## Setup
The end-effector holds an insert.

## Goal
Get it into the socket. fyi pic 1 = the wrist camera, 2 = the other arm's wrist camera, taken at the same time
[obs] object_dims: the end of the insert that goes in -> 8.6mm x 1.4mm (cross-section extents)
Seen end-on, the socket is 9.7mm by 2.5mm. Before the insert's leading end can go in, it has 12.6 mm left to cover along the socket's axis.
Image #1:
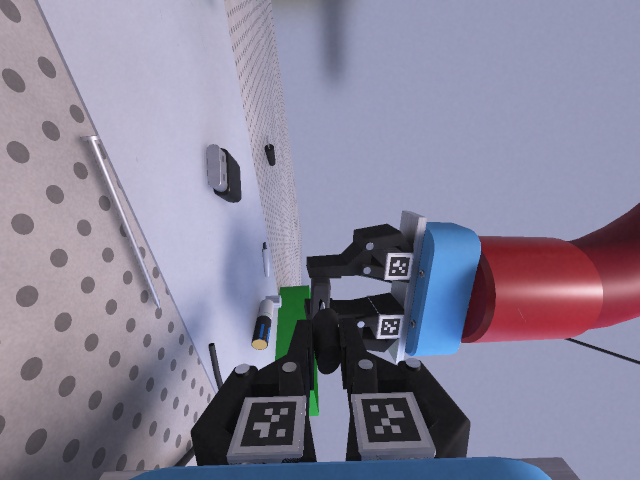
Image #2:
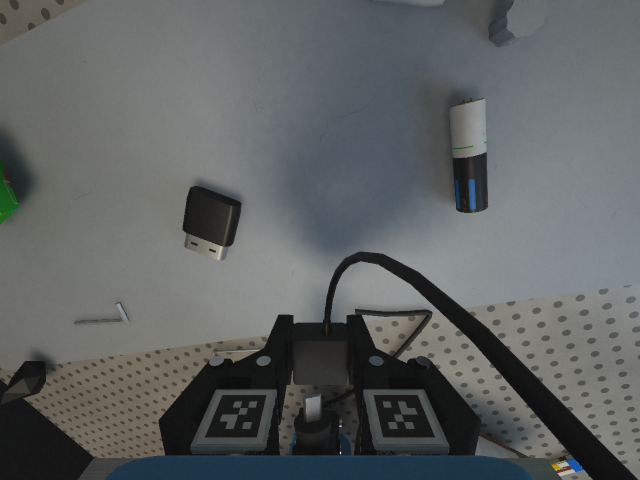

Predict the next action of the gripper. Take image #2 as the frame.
Tilt the insert's tail end 3° away from the camera, pivoting on its leading end. Roll it 13° counterclockwise, as seen from its tail end. Move the insert 6.3 mm right and 0.6 mm towards the camera. Then slide it straight in.
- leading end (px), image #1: [321, 308]
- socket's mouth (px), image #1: [321, 306]
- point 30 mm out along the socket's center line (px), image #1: [323, 338]
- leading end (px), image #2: [312, 396]
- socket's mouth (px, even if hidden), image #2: [326, 377]
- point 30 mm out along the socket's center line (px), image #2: [325, 422]
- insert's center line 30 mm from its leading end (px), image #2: [313, 440]
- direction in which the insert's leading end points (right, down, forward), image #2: [-0.01, -0.94, -0.35]
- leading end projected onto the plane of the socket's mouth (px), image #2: [312, 376]
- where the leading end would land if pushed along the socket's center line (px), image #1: [320, 297]

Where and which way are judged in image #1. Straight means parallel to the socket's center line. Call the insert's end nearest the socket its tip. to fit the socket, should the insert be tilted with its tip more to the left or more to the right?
right

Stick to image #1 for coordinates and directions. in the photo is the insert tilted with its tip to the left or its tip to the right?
left
